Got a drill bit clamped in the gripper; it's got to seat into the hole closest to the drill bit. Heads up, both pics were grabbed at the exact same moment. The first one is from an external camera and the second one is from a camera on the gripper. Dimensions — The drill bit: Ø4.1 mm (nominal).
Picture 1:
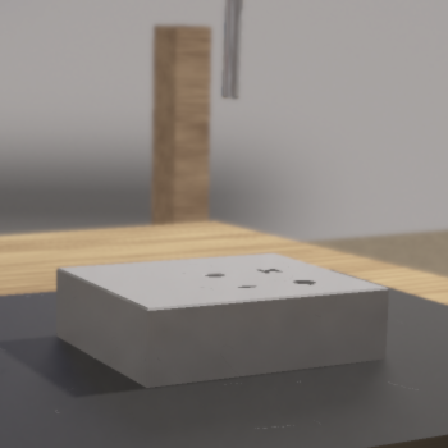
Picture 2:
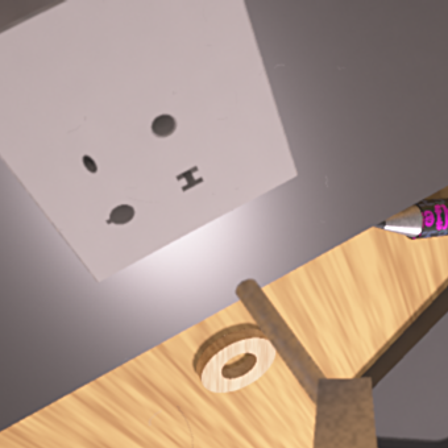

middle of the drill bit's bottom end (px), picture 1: [230, 98]
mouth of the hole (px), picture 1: [214, 275]
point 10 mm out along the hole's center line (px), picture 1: [214, 231]
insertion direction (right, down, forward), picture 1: [-0.03, 0.98, 0.20]
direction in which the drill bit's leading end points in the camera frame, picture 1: [-0.04, 0.99, 0.12]
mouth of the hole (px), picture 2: [163, 125]
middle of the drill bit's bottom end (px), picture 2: [244, 285]
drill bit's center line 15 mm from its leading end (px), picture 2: [291, 350]
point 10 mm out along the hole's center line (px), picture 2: [184, 158]
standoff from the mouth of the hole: 40.2 mm
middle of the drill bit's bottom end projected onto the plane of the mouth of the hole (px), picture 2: [155, 139]
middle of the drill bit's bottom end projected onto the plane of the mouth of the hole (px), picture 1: [226, 276]
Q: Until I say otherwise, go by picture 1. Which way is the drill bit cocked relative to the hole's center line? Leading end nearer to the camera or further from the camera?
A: nearer
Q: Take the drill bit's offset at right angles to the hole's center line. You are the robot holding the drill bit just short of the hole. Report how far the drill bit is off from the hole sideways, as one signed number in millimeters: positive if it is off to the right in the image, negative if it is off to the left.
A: +2.9 mm
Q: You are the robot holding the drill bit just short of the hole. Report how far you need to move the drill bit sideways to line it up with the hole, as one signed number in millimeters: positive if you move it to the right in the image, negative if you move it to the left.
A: -2.9 mm
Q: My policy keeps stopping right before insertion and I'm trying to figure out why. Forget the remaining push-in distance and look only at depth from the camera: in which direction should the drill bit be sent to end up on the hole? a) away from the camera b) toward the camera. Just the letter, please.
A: a
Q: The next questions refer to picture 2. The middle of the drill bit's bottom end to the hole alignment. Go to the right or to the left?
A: right
